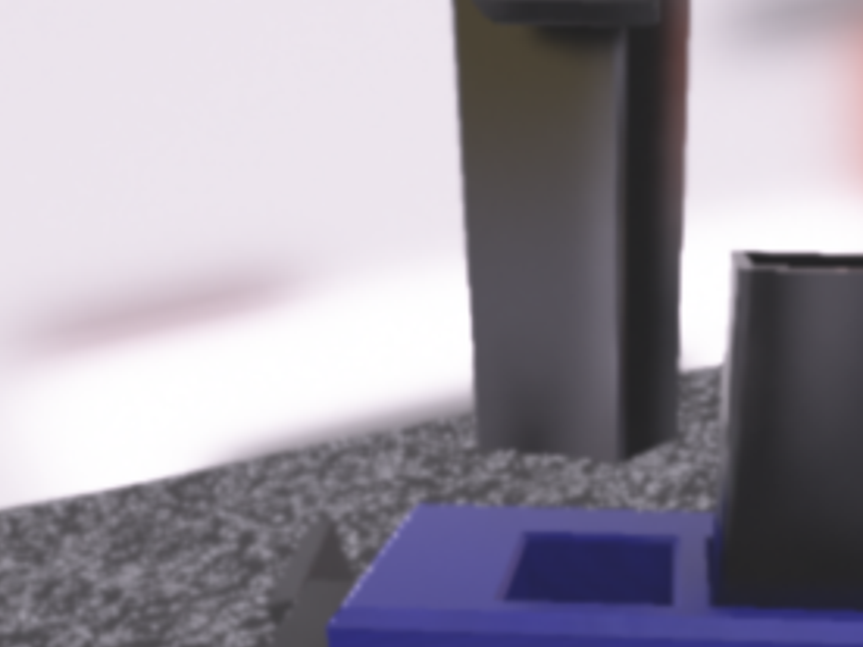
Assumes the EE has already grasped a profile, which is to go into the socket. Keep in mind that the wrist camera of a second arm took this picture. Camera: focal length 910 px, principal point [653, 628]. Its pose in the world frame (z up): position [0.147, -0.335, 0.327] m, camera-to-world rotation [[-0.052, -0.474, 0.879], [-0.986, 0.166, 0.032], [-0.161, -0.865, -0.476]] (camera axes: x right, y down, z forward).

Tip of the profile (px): [581, 440]
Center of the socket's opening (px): [594, 565]
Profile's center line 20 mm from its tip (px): [579, 271]
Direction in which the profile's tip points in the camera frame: [-0.02, 0.92, 0.38]
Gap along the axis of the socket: 14 mm
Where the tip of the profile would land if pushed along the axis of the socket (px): [582, 544]
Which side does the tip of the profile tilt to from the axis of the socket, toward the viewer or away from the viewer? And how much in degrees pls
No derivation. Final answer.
5 degrees toward
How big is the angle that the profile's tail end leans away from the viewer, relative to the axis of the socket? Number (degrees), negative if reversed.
5
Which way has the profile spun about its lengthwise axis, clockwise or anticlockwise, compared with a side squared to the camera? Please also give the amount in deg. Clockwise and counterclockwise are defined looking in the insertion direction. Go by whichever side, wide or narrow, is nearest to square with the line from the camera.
26 degrees clockwise
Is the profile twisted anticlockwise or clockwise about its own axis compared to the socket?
Clockwise
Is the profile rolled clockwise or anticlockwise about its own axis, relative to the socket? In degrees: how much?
20 degrees clockwise
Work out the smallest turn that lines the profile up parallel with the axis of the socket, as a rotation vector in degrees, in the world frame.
[0, -5, -1]
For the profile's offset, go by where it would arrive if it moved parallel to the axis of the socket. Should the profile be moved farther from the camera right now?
No
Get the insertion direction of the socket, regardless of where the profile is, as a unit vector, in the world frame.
[-0.01, 0.18, -0.98]
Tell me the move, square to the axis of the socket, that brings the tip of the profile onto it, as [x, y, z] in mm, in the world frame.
[-6.7, -1.6, -0.3]
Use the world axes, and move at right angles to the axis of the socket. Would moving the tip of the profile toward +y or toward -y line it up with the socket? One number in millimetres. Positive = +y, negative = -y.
-2
